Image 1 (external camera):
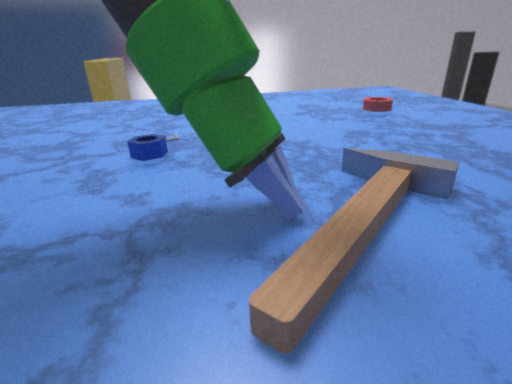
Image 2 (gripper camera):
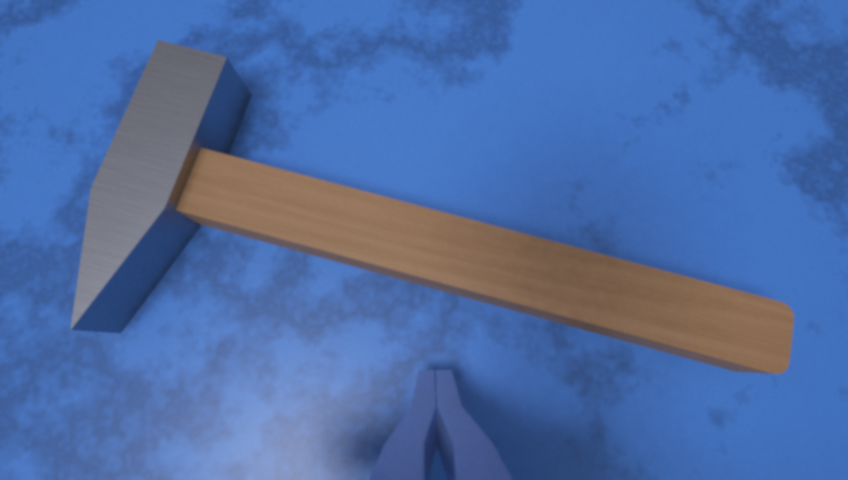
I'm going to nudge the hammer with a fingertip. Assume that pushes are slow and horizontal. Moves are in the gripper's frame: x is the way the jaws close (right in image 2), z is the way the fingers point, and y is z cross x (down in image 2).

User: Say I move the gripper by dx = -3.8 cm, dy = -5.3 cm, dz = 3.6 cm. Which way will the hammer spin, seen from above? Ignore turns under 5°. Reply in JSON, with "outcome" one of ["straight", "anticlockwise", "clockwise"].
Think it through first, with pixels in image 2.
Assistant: The push goes from [435, 390] to [323, 199].
In image 2, it goes mostly up.
The center of mass is at [202, 177]. Projected to the push's height, it's at [211, 184].
The push's line passes right of the center of mass.
Pushing up, right of the center of mass, turns it counterclockwise.
Answer: {"outcome": "anticlockwise"}

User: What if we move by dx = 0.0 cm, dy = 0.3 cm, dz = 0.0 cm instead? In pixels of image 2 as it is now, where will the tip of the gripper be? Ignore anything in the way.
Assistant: [435, 399]

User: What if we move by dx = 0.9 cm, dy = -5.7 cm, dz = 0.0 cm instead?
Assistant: [467, 218]
